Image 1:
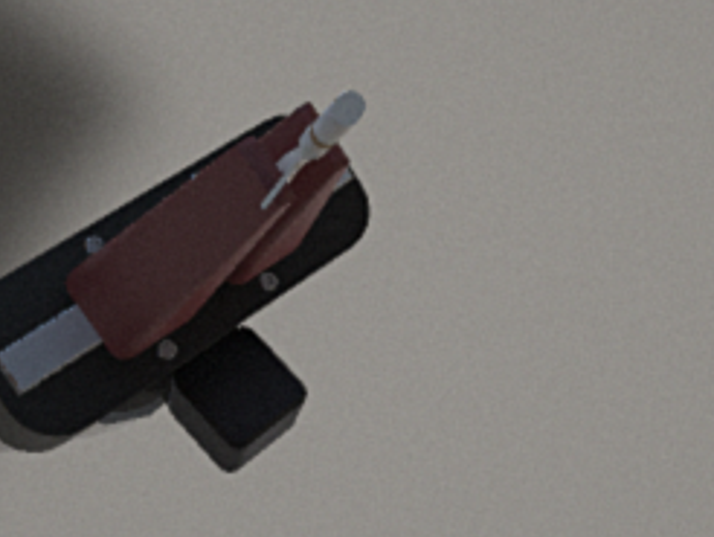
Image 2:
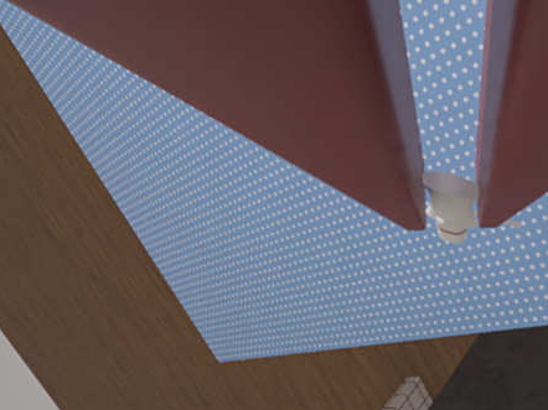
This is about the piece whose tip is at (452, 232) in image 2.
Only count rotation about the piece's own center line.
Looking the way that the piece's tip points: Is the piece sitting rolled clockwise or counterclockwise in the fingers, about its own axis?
clockwise
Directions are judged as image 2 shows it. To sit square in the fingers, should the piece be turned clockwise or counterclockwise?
counterclockwise
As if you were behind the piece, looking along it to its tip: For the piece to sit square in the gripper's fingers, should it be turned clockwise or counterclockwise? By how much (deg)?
18° counterclockwise
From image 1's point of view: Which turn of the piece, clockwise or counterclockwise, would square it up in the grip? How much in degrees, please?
18° clockwise
